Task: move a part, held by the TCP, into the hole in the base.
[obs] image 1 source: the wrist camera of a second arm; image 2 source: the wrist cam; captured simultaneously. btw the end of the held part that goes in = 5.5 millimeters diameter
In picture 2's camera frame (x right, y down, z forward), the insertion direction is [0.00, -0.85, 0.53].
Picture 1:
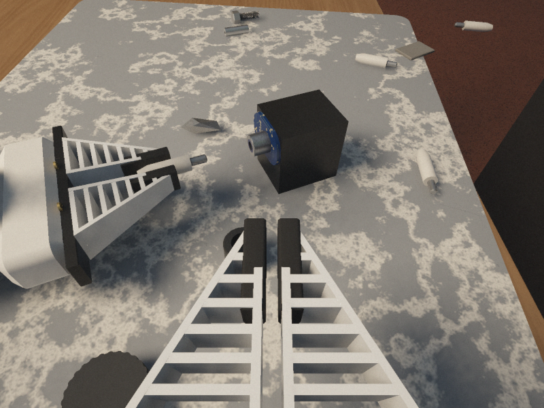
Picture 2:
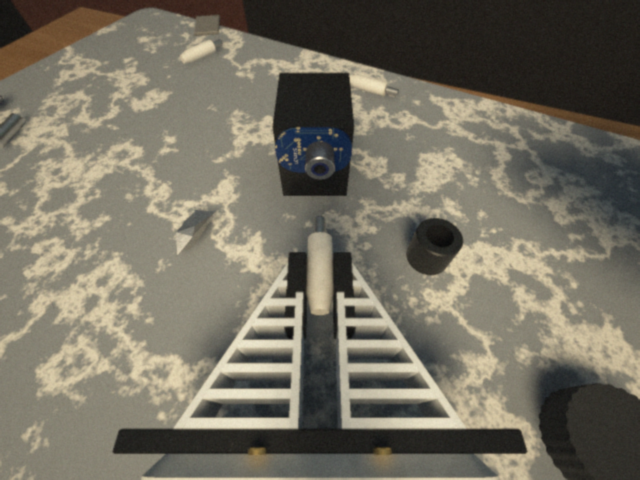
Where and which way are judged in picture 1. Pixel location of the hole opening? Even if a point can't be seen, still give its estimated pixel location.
(250,145)
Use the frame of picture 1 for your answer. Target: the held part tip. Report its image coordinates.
(206,157)
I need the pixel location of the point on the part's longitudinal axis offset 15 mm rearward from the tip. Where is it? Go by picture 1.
(183,164)
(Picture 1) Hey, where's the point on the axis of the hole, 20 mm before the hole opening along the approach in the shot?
(222,153)
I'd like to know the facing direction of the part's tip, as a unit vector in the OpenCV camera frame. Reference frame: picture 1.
[0.91, -0.30, 0.28]
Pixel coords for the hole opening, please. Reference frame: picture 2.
(319,169)
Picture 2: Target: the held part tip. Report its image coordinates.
(319,218)
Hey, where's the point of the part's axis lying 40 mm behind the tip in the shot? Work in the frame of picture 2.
(319,303)
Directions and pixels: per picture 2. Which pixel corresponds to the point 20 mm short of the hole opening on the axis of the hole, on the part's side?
(319,200)
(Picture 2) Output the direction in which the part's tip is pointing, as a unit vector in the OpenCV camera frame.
[0.00, -0.85, 0.53]
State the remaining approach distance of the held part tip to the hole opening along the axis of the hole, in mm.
30.7 mm
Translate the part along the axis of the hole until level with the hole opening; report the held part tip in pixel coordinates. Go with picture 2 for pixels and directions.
(320,169)
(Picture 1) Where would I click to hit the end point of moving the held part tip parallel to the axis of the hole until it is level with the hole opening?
(250,145)
